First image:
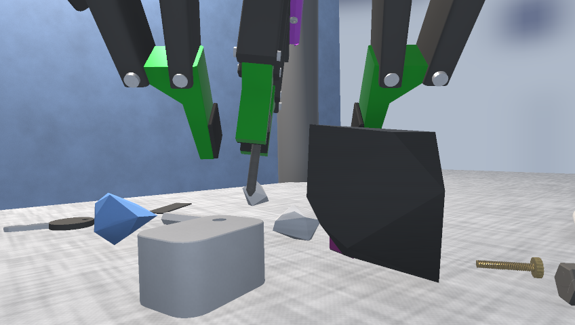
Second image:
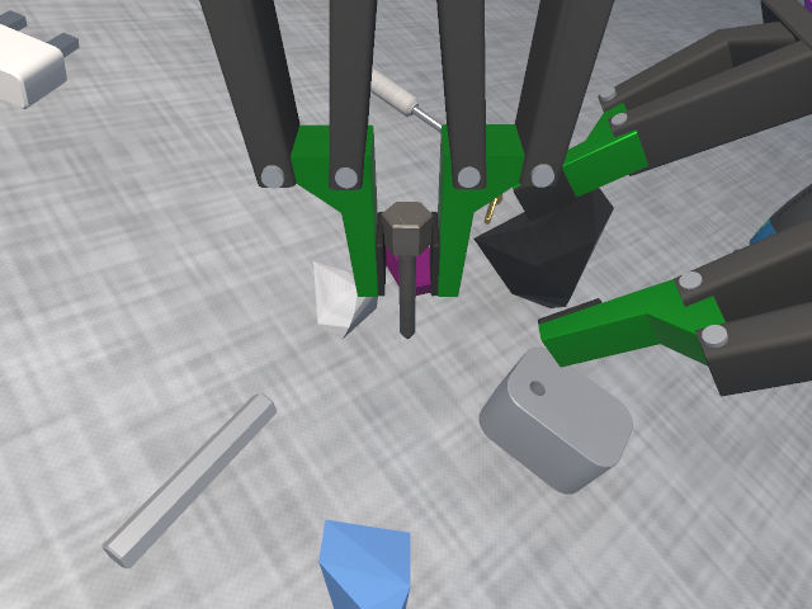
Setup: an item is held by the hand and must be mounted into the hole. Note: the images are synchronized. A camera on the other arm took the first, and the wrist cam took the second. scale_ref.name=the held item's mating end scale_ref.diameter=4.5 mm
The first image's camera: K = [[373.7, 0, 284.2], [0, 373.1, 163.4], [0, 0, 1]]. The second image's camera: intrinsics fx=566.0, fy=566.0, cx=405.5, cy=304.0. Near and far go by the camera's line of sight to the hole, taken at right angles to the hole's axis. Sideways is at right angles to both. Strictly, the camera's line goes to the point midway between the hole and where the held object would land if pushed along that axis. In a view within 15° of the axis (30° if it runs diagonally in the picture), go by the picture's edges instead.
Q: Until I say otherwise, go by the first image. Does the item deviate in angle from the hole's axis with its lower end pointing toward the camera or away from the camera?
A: Toward
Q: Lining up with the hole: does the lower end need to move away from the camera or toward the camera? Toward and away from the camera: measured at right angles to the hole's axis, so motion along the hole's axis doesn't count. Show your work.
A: The first image: lower end at (250, 196), hole at (219, 219)
The second image: lower end at (407, 337), hole at (537, 388)
Let g be the gap along the axis, d the offset away from the first image's camera, and s the offset to the right in the first image
s ≈ 12.9 mm
In the first image it looks 10.5 mm out along the axis: 0.98 g + 0.18 d - 0.01 s = 10.5
In the second image it looks -14.6 mm out along the axis: 0.69 g - 0.55 d + 0.47 s = -14.6
Solving: g = 3.2 mm, d = 41.6 mm
Answer: Toward
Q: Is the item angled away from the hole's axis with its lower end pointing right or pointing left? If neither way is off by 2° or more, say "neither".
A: Left
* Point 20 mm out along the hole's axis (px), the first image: (217, 165)
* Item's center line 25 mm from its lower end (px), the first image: (256, 146)
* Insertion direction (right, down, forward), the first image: [0.02, 1.00, 0.04]
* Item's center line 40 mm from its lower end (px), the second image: (407, 224)
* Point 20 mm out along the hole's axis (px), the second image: (571, 352)
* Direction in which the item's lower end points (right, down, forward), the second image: [0.00, 0.73, 0.69]
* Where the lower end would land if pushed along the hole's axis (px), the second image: (404, 343)
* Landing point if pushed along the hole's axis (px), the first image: (250, 202)
